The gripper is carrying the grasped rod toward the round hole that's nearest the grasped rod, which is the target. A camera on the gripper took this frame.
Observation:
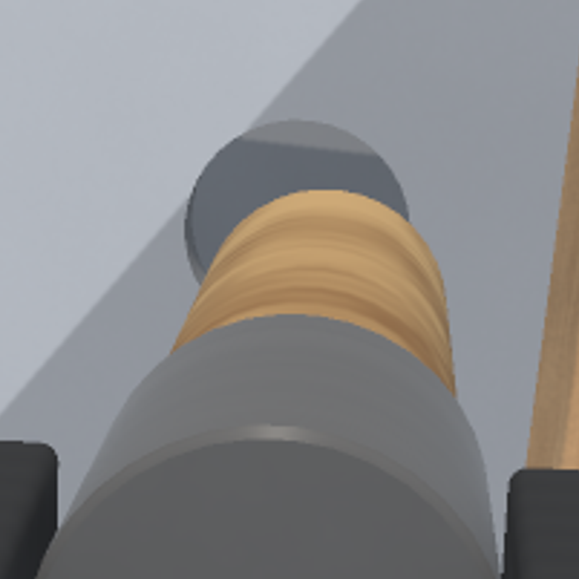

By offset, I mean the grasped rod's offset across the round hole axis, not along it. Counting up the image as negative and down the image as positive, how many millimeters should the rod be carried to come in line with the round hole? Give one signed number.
-2 mm
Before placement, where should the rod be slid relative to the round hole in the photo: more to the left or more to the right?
It should be slid more to the left.
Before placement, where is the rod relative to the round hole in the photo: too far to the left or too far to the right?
It's too far to the right.
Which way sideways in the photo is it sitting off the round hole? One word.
right
